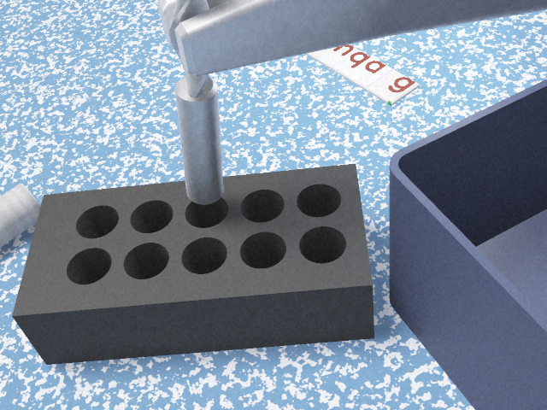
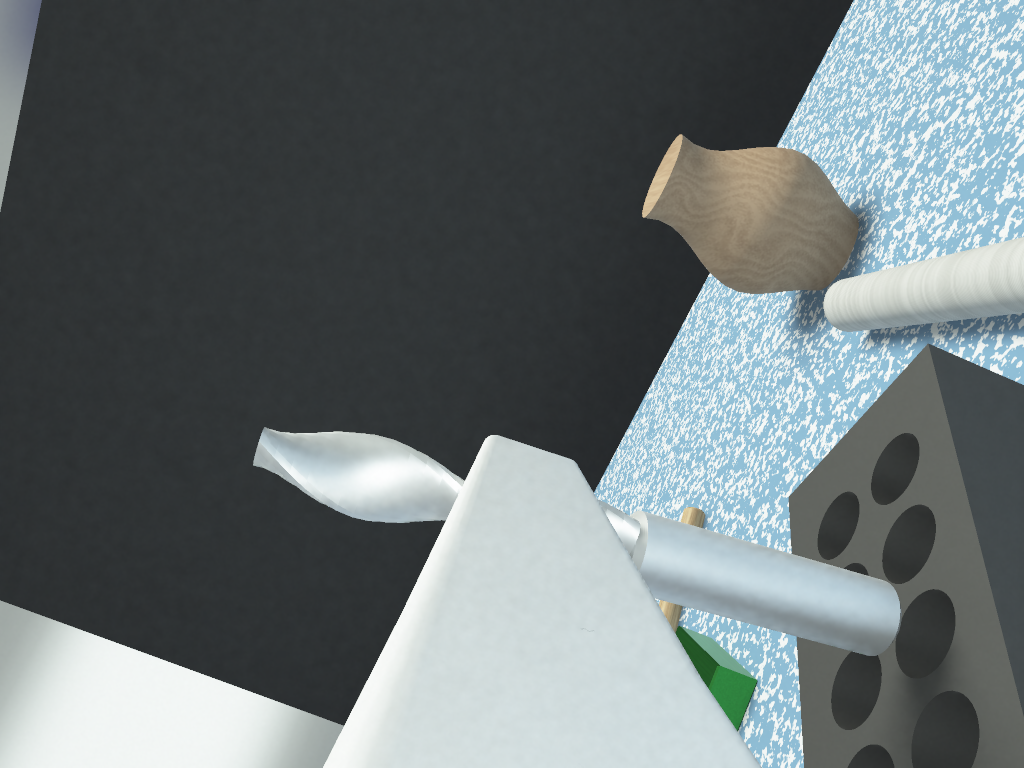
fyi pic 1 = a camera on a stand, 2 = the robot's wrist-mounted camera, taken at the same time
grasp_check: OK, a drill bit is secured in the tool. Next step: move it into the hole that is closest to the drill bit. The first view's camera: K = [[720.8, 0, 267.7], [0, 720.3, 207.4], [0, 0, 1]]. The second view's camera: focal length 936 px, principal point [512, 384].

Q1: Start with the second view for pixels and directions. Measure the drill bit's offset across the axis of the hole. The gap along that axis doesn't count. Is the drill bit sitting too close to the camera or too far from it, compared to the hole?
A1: Too close
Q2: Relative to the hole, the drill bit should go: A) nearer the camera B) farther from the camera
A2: B
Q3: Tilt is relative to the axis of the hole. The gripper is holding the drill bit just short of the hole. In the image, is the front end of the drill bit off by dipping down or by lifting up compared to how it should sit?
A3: up
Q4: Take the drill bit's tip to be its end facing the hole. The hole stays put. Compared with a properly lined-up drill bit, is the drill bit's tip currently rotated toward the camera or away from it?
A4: The tip is rotated 5° away from the camera.
